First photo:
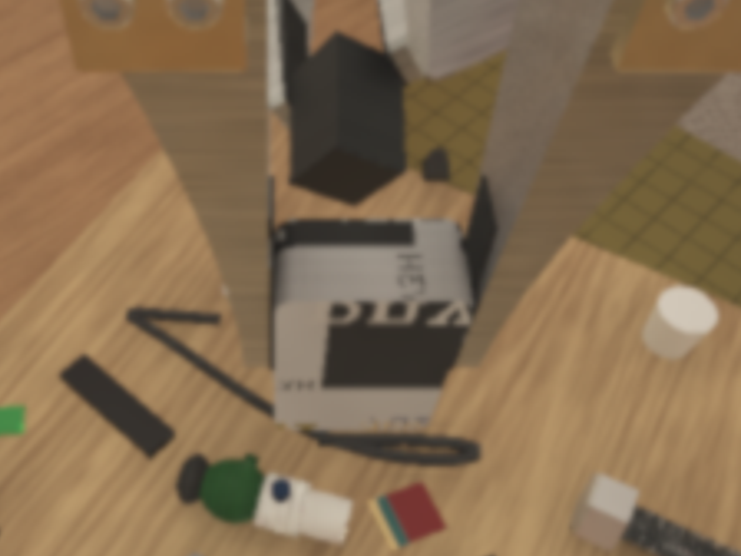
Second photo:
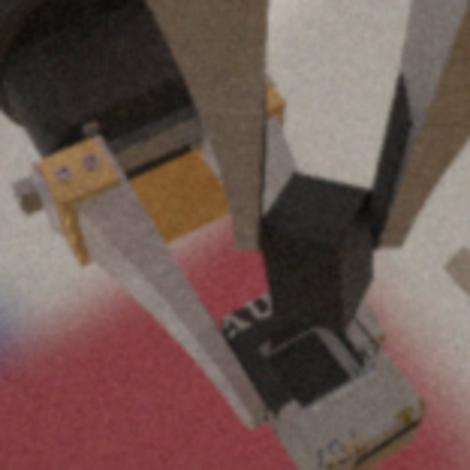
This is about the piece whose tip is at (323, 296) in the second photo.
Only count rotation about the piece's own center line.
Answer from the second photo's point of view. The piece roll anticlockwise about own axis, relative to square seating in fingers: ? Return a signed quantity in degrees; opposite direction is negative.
-28
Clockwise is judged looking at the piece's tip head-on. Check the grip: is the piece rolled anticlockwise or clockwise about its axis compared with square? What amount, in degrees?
28° anticlockwise
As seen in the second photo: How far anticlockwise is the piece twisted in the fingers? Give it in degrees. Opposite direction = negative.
-28
